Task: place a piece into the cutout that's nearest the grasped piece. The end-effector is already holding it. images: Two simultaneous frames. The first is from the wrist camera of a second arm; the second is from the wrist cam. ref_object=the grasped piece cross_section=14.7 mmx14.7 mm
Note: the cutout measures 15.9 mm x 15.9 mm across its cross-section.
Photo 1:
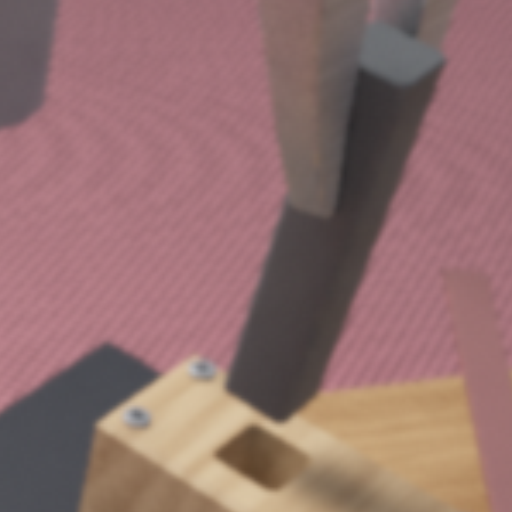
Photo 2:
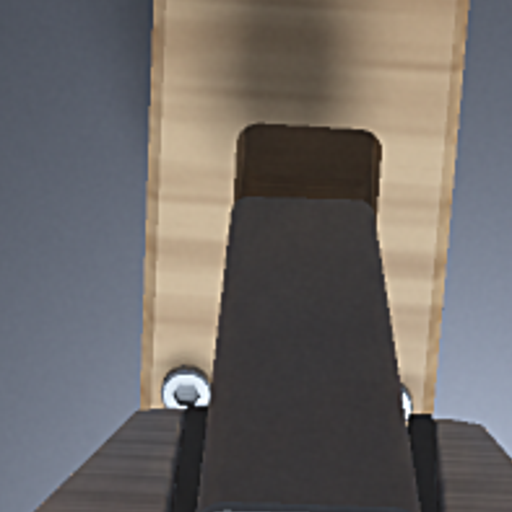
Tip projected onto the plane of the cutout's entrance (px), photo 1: (252, 450)
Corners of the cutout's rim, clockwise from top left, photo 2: (237, 121), (383, 130), (373, 267), (230, 258)
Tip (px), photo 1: (270, 392)

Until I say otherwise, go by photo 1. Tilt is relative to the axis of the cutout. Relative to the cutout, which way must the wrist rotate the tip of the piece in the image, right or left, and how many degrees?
Right, 2.5 degrees

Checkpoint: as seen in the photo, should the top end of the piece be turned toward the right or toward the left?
left
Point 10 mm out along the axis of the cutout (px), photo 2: (304, 225)
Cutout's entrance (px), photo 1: (263, 457)
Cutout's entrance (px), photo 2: (306, 195)
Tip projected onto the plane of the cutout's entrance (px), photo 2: (303, 217)

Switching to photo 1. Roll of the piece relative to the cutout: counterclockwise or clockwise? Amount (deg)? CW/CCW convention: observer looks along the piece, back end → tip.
Counterclockwise, 1.5 degrees
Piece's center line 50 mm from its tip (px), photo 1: (344, 182)
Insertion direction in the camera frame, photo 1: [-0.10, 0.71, 0.70]
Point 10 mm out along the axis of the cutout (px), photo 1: (274, 419)
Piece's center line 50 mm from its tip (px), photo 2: (303, 455)

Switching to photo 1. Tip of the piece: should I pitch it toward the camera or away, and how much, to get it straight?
Toward, 2.5°

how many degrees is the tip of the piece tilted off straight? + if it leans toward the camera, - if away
-2.5°
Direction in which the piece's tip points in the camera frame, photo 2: [0.03, -0.26, 0.97]
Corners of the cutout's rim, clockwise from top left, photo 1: (208, 455), (253, 420), (317, 459), (273, 495)
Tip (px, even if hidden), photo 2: (301, 266)

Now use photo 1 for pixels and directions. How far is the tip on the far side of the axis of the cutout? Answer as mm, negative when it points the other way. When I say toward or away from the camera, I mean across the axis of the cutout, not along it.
+1.1

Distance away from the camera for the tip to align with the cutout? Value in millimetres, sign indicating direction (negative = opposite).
-1.1

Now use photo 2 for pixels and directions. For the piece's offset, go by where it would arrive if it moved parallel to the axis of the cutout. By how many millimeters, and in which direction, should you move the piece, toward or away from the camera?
2.6 mm toward the camera
